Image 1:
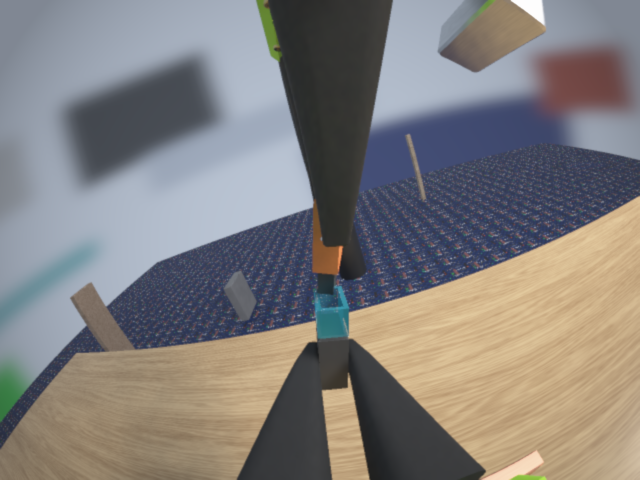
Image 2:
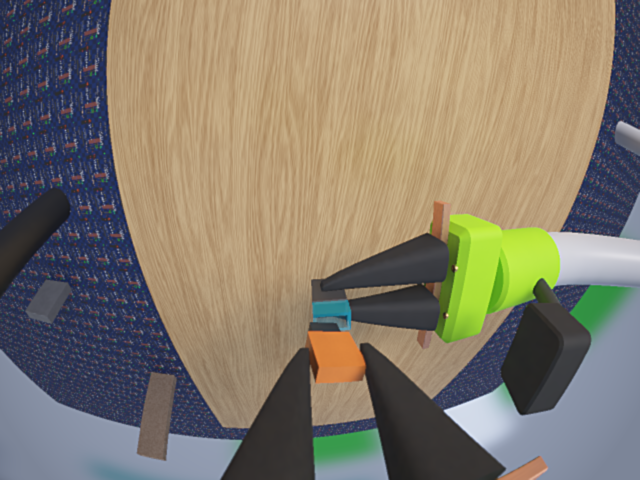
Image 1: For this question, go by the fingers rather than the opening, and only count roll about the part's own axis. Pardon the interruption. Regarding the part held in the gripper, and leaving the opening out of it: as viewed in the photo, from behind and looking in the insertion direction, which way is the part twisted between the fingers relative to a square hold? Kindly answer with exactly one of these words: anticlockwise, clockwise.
clockwise

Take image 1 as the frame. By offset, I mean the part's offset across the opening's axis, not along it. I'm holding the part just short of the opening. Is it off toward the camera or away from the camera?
It's off away from the camera.

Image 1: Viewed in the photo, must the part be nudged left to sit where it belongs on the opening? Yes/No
No

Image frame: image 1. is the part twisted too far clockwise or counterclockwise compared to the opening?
clockwise

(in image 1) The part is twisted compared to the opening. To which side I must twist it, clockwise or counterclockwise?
Counterclockwise

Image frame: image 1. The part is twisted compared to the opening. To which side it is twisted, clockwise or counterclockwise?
Clockwise

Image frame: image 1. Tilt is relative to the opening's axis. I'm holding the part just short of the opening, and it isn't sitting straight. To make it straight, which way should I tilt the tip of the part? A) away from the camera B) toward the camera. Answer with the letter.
B

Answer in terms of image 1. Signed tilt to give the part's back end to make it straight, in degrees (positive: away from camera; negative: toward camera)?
+9°

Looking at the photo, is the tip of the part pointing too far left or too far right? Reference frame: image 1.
It's pointing too far left.

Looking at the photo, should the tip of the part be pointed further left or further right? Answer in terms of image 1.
It should be pointed further right.

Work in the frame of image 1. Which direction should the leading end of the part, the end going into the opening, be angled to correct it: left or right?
right
